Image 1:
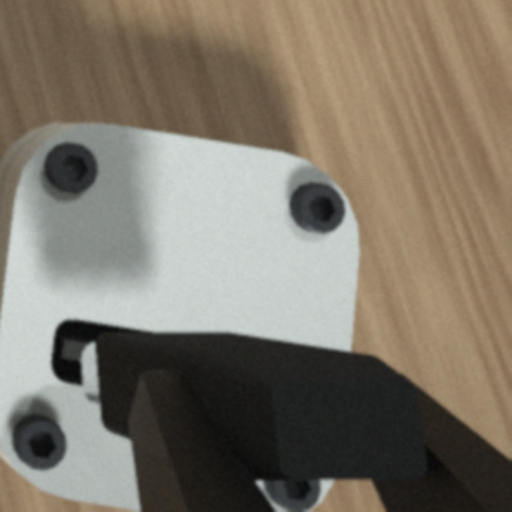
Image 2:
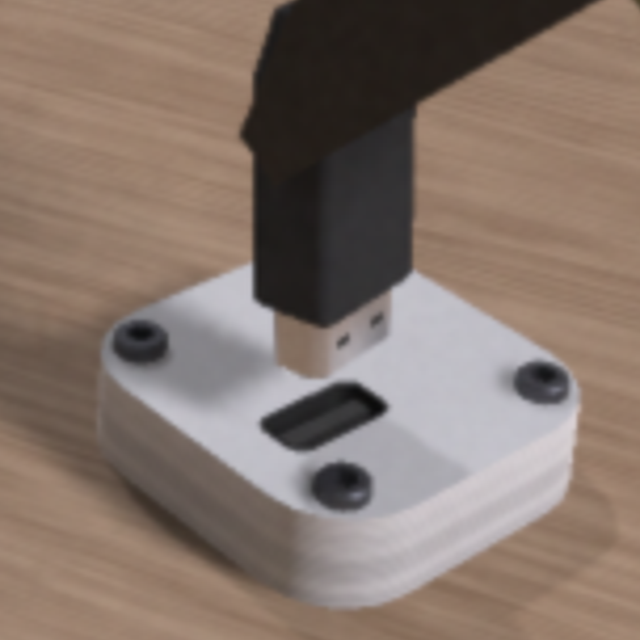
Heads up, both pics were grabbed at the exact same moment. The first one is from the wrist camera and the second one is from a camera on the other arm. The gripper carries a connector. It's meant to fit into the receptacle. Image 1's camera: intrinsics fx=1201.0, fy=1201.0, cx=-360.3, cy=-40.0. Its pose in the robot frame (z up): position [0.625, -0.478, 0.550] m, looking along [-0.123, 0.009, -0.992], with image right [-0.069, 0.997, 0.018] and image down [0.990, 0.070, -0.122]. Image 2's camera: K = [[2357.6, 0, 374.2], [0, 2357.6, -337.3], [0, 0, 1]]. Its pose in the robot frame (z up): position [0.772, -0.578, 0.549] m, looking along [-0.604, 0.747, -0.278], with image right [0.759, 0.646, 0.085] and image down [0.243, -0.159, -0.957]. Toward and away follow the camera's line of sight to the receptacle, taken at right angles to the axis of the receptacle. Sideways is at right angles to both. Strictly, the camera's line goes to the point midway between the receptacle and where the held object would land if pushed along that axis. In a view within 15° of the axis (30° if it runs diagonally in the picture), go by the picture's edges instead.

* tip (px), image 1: x=142, y=374
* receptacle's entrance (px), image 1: x=111, y=357
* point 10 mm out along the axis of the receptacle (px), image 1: x=151, y=378
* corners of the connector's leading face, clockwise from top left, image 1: x=79, y=341, x=199, y=341, x=205, y=406, x=84, y=407
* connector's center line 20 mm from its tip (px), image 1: x=243, y=401
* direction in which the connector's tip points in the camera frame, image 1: [-0.03, 0.22, 0.98]
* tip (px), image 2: x=332, y=348
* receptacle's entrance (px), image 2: x=324, y=415
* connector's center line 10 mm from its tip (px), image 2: x=333, y=251
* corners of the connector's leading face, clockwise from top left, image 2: x=265, y=363, x=345, y=313, x=398, y=332, x=319, y=385
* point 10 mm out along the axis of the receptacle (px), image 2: x=332, y=324
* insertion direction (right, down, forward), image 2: [-0.09, 0.96, 0.28]
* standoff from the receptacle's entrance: 7 mm
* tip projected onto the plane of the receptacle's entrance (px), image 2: x=326, y=415
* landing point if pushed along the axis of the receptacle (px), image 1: x=112, y=359
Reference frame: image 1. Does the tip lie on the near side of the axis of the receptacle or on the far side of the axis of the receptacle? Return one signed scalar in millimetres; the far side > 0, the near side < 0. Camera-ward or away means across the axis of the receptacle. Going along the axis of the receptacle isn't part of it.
0
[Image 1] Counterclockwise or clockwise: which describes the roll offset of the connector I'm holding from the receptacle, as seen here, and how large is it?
Counterclockwise, 9°.
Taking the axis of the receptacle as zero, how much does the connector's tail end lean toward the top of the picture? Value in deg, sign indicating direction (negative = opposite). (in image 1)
5
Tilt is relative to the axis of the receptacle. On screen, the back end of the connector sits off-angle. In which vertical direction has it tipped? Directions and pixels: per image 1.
Up
